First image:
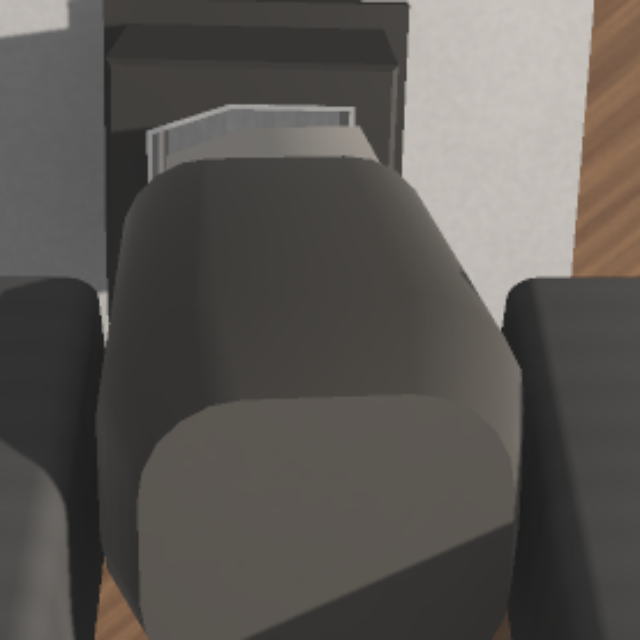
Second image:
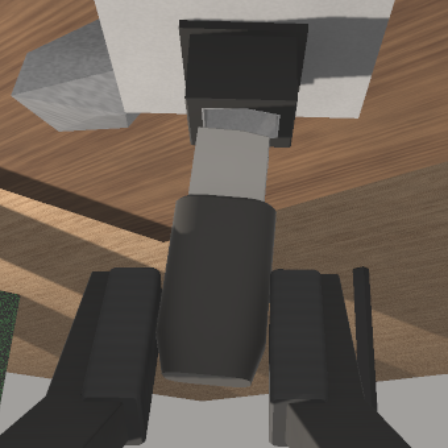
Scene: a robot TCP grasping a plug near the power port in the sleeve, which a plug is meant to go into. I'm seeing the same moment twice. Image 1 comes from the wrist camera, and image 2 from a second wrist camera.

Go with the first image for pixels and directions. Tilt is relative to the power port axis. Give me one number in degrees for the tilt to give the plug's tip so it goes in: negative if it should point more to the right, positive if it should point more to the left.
-4°

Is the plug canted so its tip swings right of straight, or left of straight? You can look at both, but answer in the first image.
Left

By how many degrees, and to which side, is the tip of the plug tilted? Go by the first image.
4° to the left

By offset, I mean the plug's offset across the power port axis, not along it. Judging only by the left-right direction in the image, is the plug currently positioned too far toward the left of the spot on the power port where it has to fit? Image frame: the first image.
No

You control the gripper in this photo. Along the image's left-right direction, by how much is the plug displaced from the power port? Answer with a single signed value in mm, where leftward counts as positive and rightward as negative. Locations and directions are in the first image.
-1 mm
